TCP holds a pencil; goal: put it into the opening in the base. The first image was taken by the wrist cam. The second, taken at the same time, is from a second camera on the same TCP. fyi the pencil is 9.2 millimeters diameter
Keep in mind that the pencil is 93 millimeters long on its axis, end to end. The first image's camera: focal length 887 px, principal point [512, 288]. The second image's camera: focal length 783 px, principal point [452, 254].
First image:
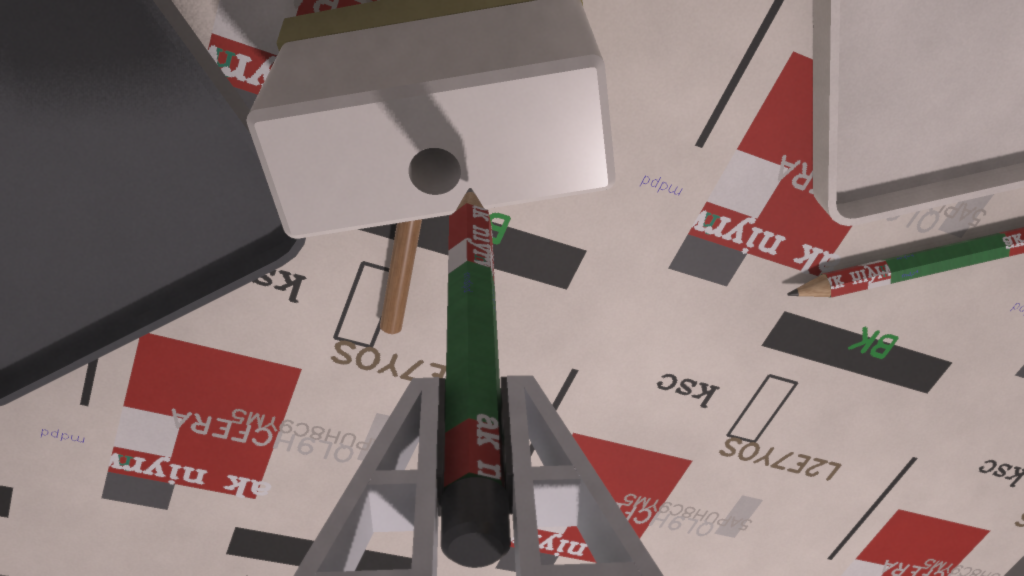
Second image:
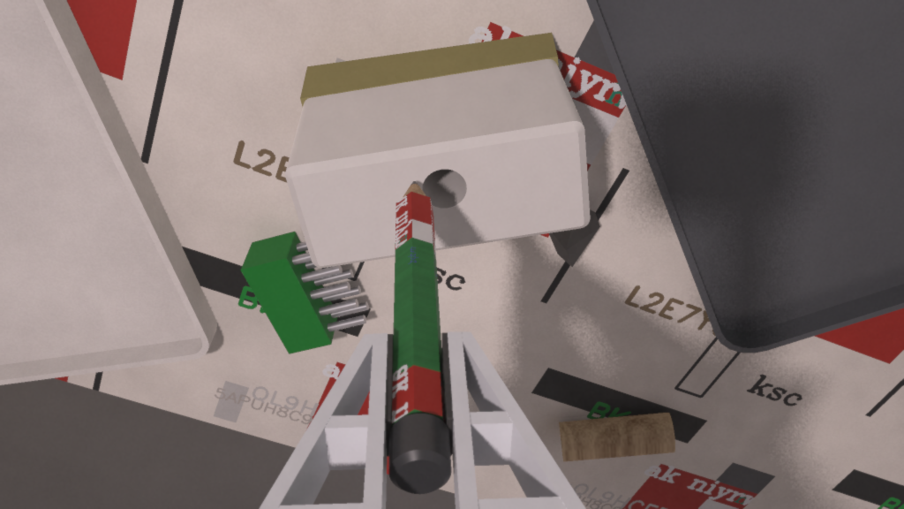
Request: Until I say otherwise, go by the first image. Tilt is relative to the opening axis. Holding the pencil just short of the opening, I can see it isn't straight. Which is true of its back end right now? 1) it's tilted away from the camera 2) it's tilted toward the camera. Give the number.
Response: 1
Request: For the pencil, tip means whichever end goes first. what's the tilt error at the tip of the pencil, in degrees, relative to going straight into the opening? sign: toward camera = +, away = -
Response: +2°
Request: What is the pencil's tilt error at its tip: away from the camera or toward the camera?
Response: The tip is off by 2° toward the camera.
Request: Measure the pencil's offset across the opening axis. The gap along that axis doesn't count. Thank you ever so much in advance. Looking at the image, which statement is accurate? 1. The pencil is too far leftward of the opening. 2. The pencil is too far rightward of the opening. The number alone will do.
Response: 2
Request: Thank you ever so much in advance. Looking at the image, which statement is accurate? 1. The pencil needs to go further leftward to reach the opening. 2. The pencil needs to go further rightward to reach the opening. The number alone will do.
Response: 1
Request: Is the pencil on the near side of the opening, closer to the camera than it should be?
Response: No
